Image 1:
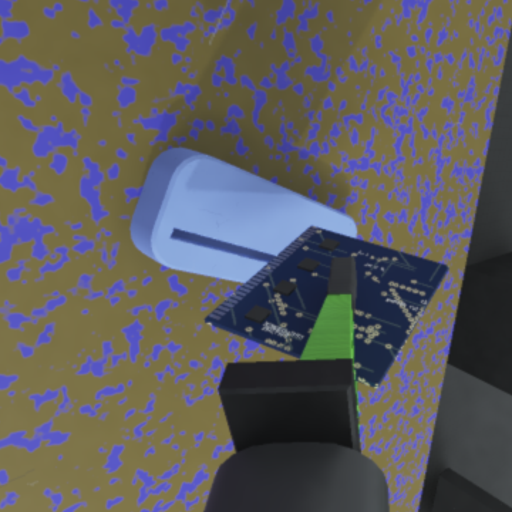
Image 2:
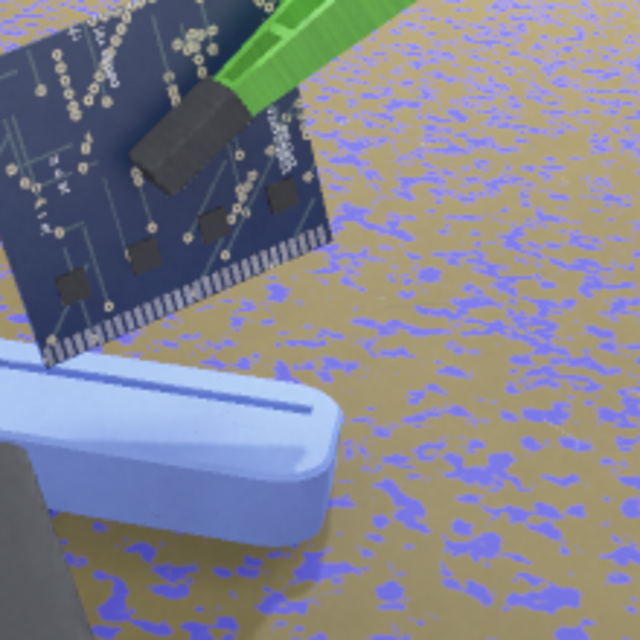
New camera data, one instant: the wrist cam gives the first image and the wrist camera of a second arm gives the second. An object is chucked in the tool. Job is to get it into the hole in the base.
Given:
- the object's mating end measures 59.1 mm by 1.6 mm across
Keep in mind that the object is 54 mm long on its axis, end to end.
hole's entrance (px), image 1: (248, 252)
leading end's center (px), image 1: (264, 267)
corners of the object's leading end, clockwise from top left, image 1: (205, 316), (309, 226), (309, 229), (206, 320)
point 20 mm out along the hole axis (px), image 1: (284, 270)
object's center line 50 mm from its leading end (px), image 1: (407, 314)
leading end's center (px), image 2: (191, 303)
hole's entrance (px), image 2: (150, 385)
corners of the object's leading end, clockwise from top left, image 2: (49, 365), (324, 241), (329, 243), (52, 367)
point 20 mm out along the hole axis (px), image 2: (157, 287)
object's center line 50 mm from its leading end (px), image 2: (115, 33)
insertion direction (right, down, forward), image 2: [-0.04, 0.86, 0.51]
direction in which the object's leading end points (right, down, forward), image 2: [0.28, 0.83, 0.48]
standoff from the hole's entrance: 17.3 mm
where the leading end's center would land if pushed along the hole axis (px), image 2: (184, 388)
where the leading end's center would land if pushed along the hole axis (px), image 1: (233, 252)
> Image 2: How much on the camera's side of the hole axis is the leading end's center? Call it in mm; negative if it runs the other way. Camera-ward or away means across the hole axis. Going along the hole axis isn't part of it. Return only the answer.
0.1
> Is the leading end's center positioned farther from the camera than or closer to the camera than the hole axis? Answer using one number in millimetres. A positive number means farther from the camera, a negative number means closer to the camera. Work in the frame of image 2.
-0.1
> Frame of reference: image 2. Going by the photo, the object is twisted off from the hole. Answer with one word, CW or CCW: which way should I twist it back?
CW
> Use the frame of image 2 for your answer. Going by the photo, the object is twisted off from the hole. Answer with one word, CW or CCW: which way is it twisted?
CCW
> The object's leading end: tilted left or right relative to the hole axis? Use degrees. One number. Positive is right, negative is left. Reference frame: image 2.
19
